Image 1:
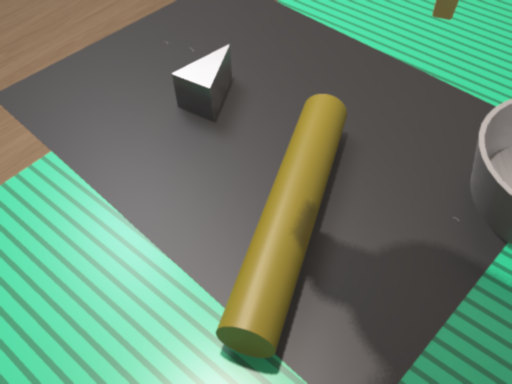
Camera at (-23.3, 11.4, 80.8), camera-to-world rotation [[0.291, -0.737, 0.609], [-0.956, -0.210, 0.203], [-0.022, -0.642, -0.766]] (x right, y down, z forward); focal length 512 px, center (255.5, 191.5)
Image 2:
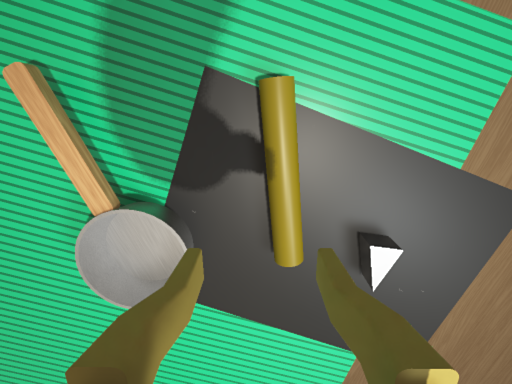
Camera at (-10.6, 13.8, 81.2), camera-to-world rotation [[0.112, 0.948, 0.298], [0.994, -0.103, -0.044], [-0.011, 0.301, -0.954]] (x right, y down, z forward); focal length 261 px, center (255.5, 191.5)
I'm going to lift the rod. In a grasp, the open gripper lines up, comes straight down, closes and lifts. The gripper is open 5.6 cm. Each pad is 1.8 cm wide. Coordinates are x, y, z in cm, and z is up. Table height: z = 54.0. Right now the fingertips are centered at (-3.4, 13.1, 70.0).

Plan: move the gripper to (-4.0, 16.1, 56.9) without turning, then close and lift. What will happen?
It slips out of the fingers as they lift.

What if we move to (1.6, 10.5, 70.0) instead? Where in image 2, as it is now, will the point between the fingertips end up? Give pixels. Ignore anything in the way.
(222, 346)

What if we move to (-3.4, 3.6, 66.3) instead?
(113, 245)
